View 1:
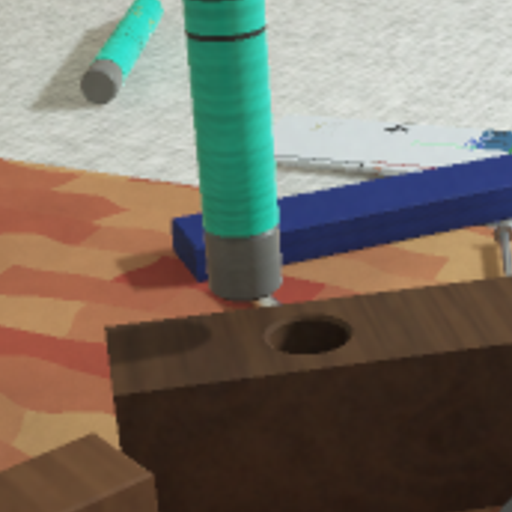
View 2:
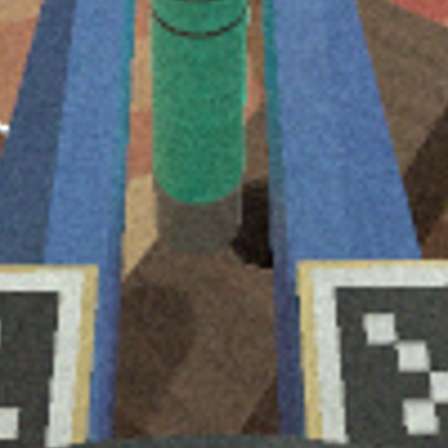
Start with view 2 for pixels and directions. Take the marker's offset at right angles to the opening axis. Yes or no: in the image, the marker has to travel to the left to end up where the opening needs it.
No
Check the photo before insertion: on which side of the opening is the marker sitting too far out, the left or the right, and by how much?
The left, 11.1 mm
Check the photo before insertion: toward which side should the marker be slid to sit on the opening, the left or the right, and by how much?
The right, 11.1 mm
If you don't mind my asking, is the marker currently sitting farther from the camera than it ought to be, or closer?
closer
